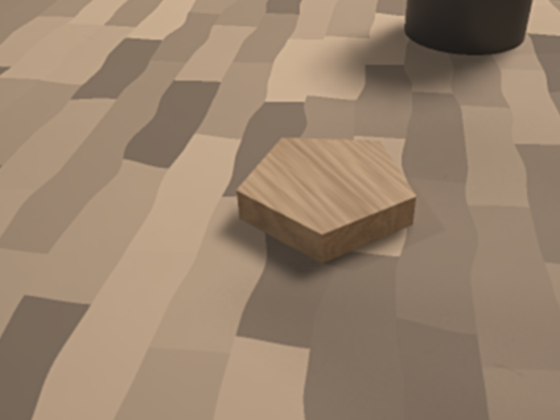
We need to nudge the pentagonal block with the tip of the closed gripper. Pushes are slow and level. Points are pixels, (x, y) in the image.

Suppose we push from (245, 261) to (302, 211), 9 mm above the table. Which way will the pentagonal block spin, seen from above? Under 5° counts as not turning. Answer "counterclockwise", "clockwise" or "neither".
neither
